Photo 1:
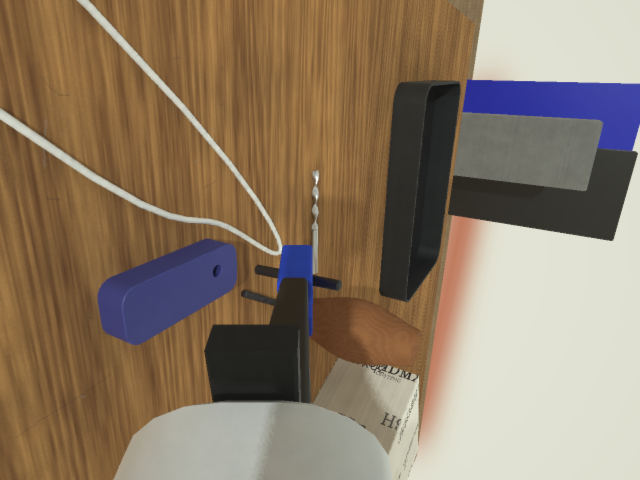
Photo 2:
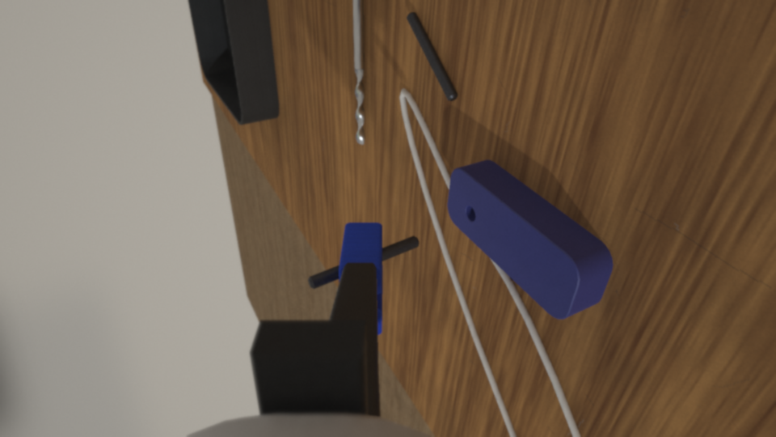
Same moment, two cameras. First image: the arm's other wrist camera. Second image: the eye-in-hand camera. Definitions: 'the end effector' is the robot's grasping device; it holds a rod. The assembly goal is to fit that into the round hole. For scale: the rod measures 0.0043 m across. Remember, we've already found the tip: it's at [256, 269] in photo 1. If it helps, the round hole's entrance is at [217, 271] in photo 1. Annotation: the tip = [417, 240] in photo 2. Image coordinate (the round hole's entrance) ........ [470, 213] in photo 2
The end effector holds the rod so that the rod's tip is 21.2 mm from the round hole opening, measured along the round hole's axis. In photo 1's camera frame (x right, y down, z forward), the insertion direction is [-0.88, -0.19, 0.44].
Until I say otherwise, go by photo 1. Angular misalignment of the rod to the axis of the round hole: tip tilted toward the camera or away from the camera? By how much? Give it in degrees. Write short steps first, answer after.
Tip at [256, 269]
30 mm back along its center line: [316, 281]
If it were straight, that would be at [317, 285]
The difference has a component of 1.3 px toward the camera
At about 1.06 px/mm, that's 1.3 / 1.06 = 1.2 mm
Its back end leans asin(1.2 / 30) = 2° that way, so its tip points away from the camera
Answer: away, 2°
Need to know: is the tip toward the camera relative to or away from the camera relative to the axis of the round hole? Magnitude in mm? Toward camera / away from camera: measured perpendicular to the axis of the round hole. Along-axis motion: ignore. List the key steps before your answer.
Photo 1: tip at [256, 269], round hole at [217, 271]
Photo 2: tip at [417, 240], round hole at [470, 213]
Let g be the gap along the axis, d the offset away from photo 1's camera, and s the offset downward in photo 1
s ≈ -5.4 mm
In photo 1 it looks 15.5 mm out along the axis: 0.79 g + 0.62 d + 0.01 s = 15.5
In photo 2 it looks 3.2 mm across the axis (down is positive): -0.96 d - 0.29 s = 3.2
Solving: g = 21.0 mm, d = -1.7 mm
Answer: toward, 1.7 mm
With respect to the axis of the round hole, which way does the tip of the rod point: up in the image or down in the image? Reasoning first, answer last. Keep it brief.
Tip at [256, 269]
30 mm back along its center line: [316, 281]
If it were straight, that would be at [317, 285]
The difference has a component of 4.2 px up in the image
At about 2.51 px/mm, that's 4.2 / 2.51 = 1.7 mm
Its back end leans asin(1.7 / 30) = 3° that way, so its tip points down in the image
Answer: down
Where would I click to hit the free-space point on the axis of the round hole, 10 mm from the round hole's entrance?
[234, 275]
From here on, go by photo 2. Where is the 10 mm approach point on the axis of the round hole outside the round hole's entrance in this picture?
[447, 221]
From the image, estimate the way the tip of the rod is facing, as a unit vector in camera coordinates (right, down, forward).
[0.87, -0.32, 0.37]
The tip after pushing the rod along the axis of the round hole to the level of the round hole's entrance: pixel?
[466, 224]
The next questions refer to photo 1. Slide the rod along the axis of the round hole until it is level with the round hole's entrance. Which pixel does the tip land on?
[218, 258]
